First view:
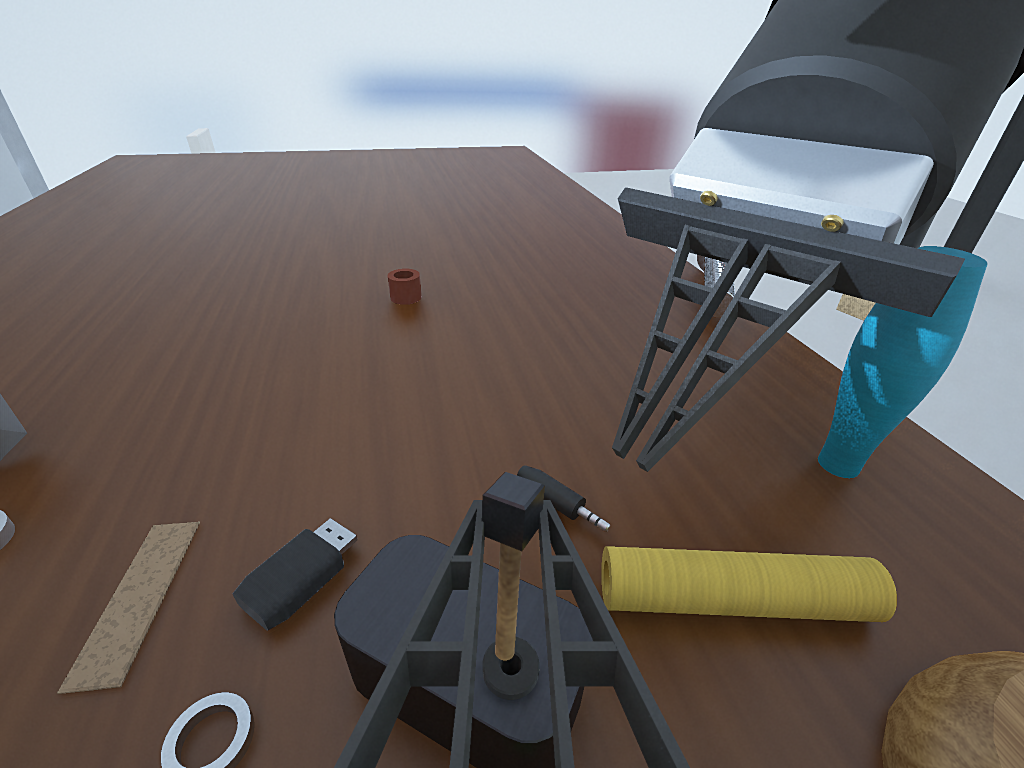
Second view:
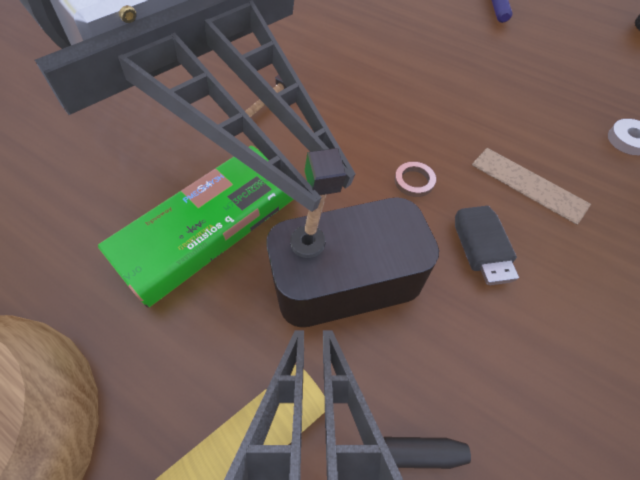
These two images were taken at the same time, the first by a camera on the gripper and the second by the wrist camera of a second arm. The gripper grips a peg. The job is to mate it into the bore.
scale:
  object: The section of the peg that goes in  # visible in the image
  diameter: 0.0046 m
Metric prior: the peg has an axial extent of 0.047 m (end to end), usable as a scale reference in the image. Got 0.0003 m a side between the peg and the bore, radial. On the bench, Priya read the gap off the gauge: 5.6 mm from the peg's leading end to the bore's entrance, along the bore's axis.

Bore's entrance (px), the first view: (511, 663)
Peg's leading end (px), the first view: (504, 651)
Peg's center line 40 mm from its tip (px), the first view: (512, 514)
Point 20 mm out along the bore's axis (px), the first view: (512, 617)
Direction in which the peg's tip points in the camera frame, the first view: [-0.05, 0.91, 0.41]
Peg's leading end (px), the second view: (310, 229)
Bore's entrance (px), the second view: (307, 239)
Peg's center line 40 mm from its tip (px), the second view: (324, 174)
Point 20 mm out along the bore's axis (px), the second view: (307, 209)
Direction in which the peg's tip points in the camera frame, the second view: [-0.10, 0.39, 0.92]
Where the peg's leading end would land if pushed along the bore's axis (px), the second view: (310, 236)
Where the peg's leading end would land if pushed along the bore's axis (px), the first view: (504, 663)

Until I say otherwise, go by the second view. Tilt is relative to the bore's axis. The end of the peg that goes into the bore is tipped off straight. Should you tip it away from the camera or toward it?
toward

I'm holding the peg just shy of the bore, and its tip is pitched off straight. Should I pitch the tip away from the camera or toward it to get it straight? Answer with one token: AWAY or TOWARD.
TOWARD

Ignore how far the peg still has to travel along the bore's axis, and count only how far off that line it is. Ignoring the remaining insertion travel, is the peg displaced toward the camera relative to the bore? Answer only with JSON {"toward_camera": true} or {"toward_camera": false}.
{"toward_camera": false}

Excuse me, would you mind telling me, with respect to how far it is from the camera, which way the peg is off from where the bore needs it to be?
Too far from the camera

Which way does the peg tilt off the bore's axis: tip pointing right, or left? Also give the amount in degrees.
Left, 6 deg

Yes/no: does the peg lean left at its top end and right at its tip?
no

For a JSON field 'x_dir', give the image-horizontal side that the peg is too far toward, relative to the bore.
right

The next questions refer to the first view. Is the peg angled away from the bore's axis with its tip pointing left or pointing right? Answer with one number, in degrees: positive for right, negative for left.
-1

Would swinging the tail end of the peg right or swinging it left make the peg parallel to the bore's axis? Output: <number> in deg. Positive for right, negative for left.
-1

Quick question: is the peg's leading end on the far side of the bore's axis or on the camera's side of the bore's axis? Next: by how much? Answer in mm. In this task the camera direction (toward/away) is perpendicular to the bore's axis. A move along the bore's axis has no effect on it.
0 mm

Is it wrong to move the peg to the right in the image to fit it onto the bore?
No
